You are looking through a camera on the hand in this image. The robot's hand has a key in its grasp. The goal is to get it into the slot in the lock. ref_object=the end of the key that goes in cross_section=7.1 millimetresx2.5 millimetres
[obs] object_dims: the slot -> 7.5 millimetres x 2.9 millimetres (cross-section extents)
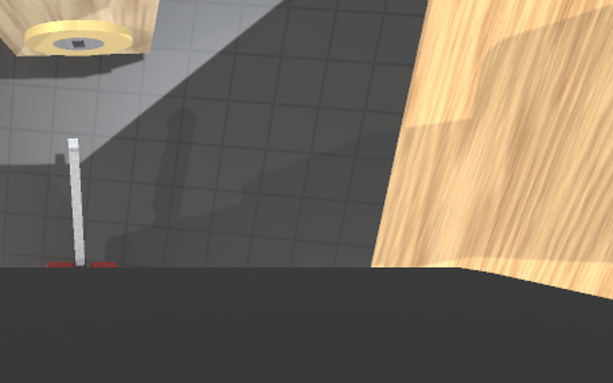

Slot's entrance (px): [78, 44]
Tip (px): [72, 137]
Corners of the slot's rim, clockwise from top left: [71, 40], [83, 40], [85, 47], [74, 47]
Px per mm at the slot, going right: 4.0
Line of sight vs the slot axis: 78°
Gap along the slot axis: 23 mm
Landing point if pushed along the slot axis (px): [73, 42]

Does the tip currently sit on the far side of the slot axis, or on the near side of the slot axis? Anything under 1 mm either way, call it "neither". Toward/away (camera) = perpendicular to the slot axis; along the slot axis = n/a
Near side

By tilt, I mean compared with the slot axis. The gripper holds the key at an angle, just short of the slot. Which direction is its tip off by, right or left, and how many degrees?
Left, 4 degrees

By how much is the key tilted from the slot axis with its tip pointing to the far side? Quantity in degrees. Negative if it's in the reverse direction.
-11

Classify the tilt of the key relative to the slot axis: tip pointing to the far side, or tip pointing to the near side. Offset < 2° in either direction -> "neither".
Near side

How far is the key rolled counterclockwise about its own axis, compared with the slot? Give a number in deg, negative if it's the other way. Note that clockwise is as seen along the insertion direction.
-6
